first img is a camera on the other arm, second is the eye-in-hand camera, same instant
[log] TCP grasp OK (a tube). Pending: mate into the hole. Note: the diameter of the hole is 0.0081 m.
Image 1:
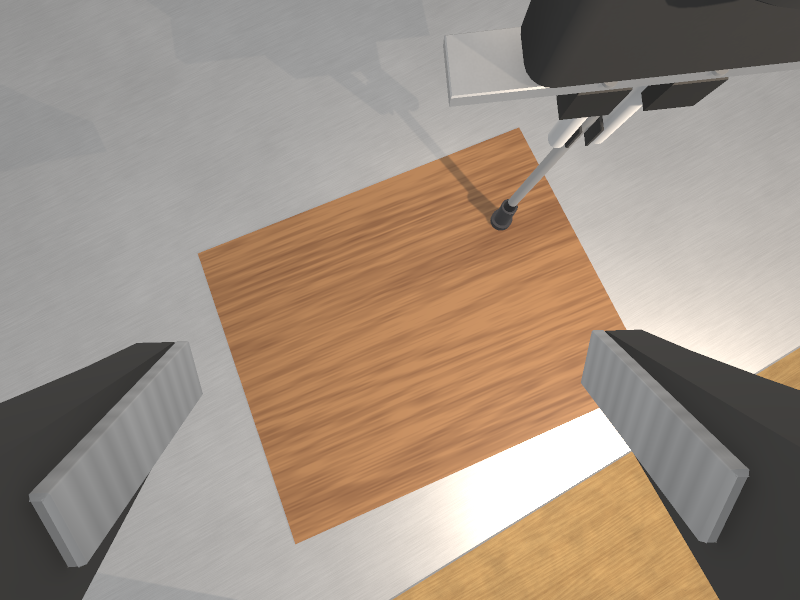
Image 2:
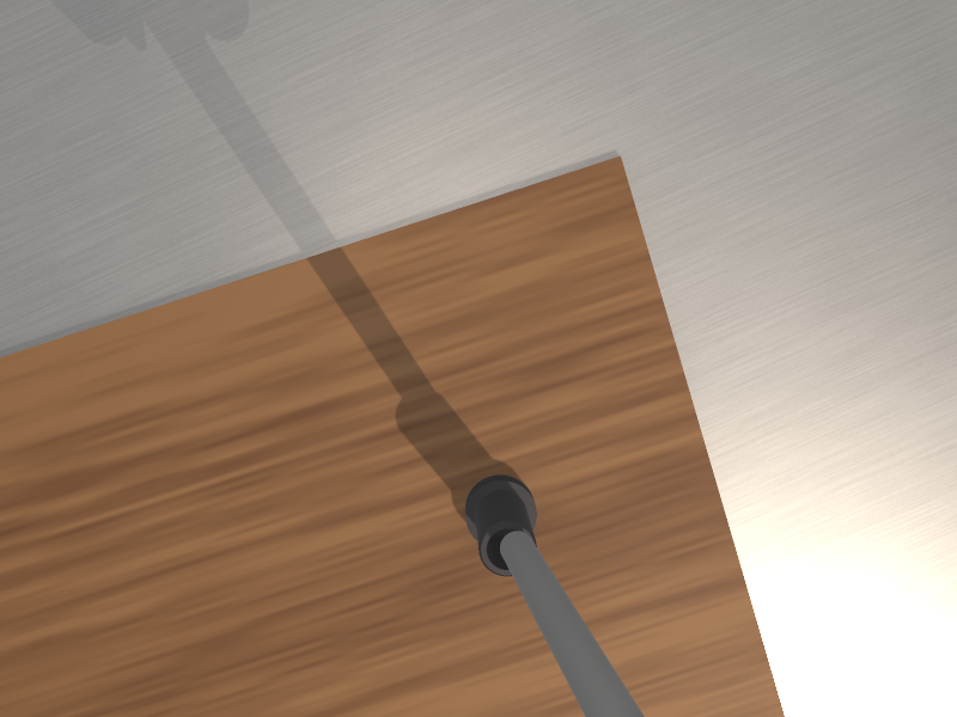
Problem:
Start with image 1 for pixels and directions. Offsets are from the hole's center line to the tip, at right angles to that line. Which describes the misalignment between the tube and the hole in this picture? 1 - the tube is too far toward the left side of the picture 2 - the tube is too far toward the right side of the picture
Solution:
2
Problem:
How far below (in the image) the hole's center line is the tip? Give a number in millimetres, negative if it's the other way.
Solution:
-1.6
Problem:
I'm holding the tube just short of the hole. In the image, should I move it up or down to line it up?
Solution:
down
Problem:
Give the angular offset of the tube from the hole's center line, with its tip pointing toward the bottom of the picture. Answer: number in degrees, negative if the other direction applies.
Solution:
0
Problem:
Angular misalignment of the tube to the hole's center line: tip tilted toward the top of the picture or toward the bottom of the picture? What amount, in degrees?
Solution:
0°
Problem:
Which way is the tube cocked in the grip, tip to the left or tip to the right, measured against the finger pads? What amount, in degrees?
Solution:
9° left
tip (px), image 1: (512, 202)
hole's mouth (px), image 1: (509, 206)
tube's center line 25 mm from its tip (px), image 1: (529, 184)
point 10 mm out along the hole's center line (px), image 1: (513, 199)
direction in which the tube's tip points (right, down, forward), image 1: [-0.11, 0.19, 0.98]
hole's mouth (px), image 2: (508, 549)
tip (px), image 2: (516, 547)
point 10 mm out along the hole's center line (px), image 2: (511, 568)
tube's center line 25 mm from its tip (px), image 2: (547, 600)
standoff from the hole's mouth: 3.0 mm
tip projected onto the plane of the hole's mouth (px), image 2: (515, 541)
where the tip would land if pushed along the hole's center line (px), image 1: (511, 204)
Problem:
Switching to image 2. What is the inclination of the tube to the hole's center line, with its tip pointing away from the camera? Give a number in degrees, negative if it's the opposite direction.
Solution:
-2
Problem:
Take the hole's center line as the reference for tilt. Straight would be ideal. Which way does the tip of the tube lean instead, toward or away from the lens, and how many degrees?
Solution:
Toward the lens, 2°
